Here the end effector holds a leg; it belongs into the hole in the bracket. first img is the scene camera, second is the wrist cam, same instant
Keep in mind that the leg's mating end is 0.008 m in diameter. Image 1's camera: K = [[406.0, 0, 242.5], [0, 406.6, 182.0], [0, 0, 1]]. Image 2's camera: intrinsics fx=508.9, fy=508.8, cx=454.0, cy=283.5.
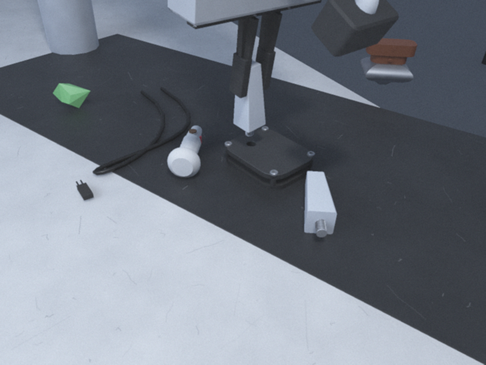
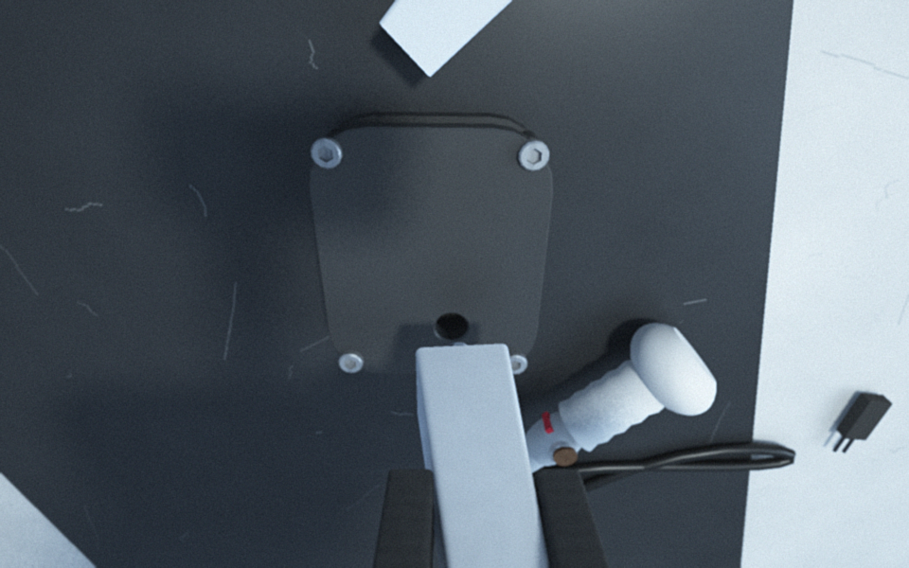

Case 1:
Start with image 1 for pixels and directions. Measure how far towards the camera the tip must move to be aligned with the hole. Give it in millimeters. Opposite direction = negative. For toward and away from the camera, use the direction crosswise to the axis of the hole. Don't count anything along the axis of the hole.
-0.1

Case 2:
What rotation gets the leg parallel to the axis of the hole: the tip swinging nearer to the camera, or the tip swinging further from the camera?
nearer

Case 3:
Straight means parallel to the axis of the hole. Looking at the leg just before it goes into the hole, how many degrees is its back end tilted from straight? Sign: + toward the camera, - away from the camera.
+5°
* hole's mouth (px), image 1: [251, 143]
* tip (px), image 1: [249, 134]
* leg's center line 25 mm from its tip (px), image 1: [249, 109]
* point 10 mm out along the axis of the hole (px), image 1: [251, 133]
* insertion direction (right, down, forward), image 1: [-0.02, 0.81, 0.59]
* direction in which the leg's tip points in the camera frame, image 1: [0.02, 0.75, 0.66]
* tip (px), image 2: [456, 354]
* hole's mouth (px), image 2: [451, 327]
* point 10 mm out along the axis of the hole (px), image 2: [451, 350]
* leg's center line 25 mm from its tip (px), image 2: [468, 423]
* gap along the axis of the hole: 9.9 mm
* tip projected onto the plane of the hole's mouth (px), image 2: [456, 331]
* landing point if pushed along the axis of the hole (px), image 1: [249, 143]

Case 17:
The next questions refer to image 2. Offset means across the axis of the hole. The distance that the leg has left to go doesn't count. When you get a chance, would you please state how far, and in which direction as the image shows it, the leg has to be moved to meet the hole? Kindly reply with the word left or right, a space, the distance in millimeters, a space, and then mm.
left 1.4 mm

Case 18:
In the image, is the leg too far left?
No

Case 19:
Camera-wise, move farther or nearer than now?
Nearer

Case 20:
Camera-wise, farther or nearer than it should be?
Farther
